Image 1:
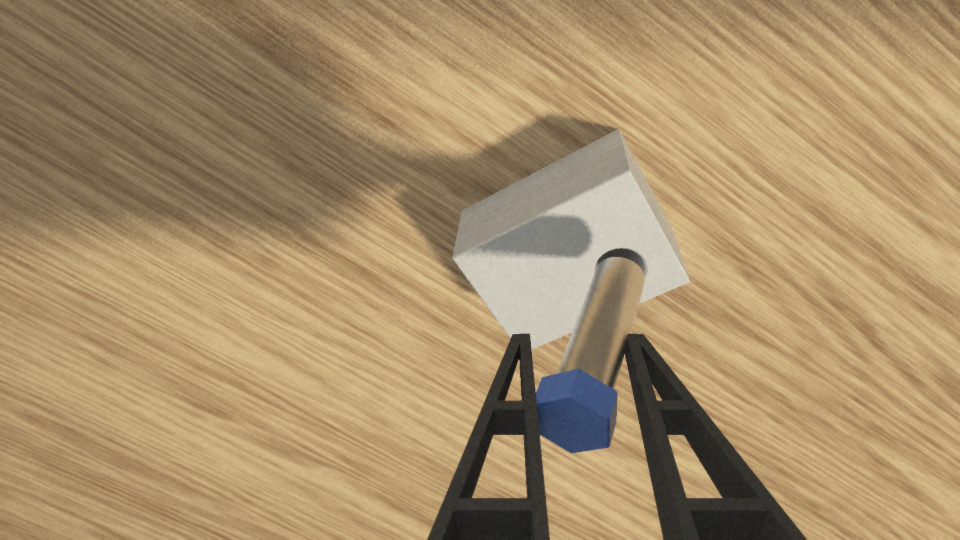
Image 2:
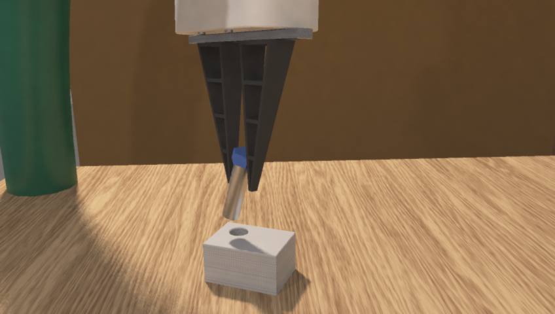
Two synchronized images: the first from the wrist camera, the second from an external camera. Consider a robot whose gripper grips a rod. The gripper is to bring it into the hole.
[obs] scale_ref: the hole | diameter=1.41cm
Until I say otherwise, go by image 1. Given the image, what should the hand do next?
Tilt the rod's tail end 17° right and 2° closer to the camera, pivoting on its tip. Move the rod 8.5 mm farther from the camera. Then push it straight in.

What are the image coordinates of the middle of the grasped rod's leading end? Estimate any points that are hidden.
(621, 273)

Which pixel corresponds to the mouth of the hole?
(619, 270)

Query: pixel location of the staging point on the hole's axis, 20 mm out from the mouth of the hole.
(627, 311)

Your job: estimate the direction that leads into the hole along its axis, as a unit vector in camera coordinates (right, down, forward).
[0.07, -0.53, 0.84]

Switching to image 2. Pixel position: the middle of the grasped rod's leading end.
(230, 216)

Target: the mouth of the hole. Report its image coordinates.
(239, 231)

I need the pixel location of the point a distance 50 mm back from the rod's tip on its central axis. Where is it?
(245, 156)

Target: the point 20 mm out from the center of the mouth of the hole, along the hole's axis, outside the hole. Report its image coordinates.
(238, 206)

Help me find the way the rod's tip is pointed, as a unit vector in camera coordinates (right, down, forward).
[-0.25, 0.88, 0.41]

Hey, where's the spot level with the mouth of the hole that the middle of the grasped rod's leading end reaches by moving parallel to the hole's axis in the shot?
(230, 235)

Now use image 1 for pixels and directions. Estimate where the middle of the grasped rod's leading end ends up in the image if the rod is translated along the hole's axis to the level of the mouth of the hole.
(615, 245)
